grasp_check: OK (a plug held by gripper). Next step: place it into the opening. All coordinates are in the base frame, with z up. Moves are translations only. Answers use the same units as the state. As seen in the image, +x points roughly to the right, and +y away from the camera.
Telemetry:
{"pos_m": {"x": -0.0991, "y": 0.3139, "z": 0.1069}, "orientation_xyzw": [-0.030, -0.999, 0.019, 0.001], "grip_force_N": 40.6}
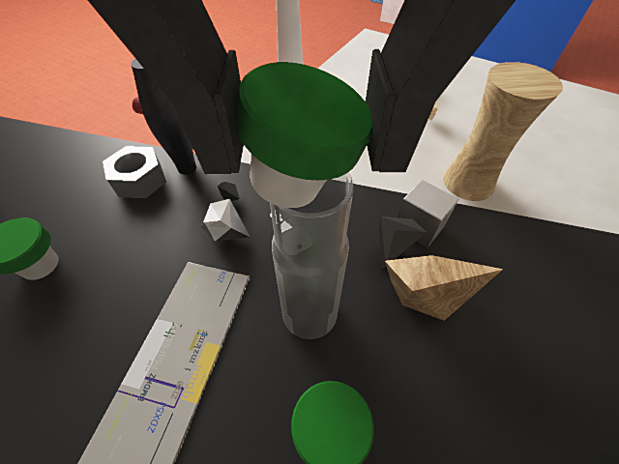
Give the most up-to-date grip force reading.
40.6 N
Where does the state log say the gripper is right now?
{"x": -0.0991, "y": 0.3139, "z": 0.1069}
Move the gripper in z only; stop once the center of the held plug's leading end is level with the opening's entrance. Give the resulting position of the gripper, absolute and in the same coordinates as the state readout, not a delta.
{"x": -0.0991, "y": 0.3139, "z": 0.1012}
